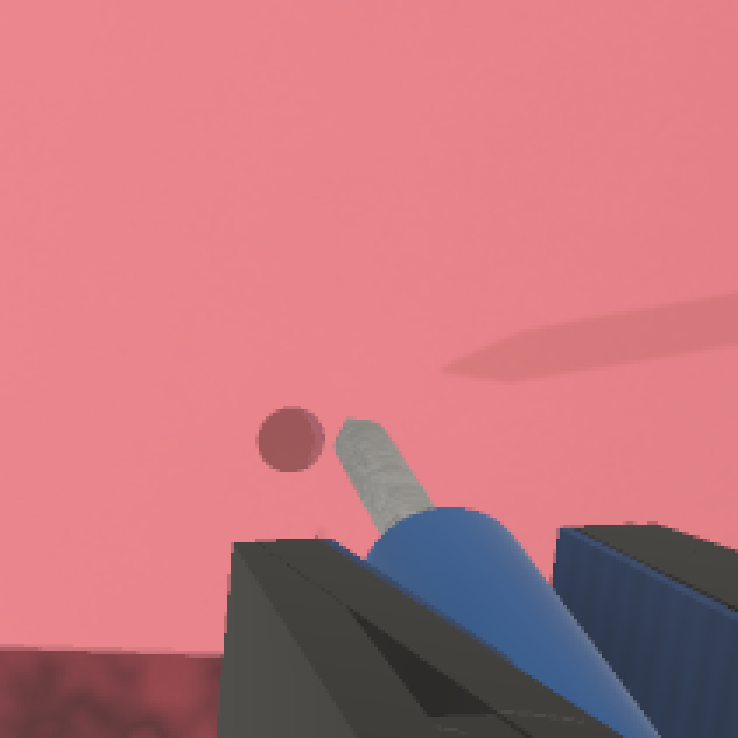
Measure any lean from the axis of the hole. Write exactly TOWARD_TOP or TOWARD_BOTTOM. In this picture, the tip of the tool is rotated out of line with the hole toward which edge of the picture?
TOWARD_TOP
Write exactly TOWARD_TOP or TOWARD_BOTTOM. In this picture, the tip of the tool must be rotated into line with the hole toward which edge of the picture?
TOWARD_BOTTOM
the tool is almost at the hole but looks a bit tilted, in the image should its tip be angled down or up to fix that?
its tip should be angled down.
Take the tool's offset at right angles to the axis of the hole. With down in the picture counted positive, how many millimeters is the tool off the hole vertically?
-1.2 mm
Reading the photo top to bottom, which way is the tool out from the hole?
Toward the top
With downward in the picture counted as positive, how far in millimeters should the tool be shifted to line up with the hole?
+1.2 mm
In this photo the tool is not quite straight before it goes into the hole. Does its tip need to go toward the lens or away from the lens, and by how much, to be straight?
Toward the lens, 10°
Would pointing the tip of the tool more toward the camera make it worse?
No
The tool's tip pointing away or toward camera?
away
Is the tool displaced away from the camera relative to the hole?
Yes
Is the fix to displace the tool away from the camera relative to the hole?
No
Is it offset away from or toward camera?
Away
